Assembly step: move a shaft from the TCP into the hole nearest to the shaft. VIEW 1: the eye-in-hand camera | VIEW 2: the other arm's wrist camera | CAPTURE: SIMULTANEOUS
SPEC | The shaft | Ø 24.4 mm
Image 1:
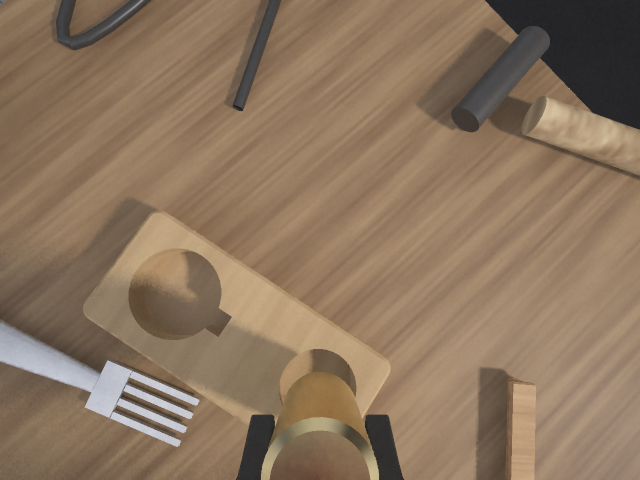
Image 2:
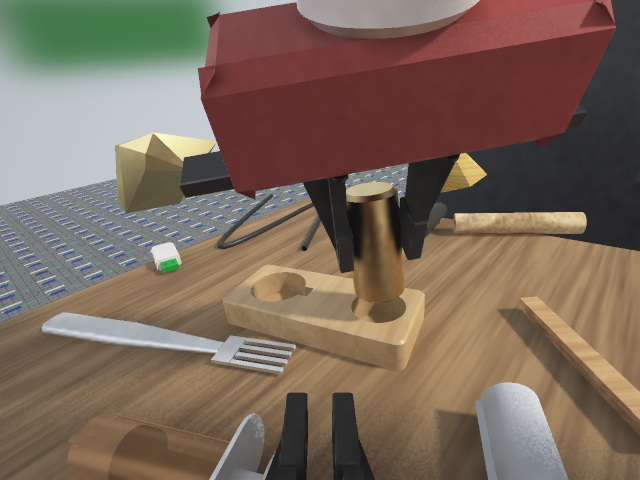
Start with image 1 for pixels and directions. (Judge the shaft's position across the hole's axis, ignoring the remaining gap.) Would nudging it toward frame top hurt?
No
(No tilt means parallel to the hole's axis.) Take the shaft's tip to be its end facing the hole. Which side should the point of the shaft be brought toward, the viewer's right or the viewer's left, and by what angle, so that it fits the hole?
The viewer's left, 4°
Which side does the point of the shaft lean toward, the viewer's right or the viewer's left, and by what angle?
The viewer's right, 4°
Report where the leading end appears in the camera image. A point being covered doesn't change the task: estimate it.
(319, 408)
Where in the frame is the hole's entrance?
(317, 388)
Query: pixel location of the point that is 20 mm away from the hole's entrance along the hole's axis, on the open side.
(321, 404)
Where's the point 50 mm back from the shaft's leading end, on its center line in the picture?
(319, 478)
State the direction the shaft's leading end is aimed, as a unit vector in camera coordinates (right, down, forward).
[0.00, 0.13, 0.99]
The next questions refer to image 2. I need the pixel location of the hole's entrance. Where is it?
(378, 305)
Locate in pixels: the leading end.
(379, 291)
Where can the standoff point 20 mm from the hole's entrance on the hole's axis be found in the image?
(377, 272)
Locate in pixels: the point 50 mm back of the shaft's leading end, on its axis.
(369, 194)
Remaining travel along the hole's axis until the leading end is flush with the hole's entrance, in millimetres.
11 mm
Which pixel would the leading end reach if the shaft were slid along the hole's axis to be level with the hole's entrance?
(380, 310)
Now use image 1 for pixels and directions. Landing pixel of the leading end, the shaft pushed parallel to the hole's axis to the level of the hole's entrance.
(318, 399)
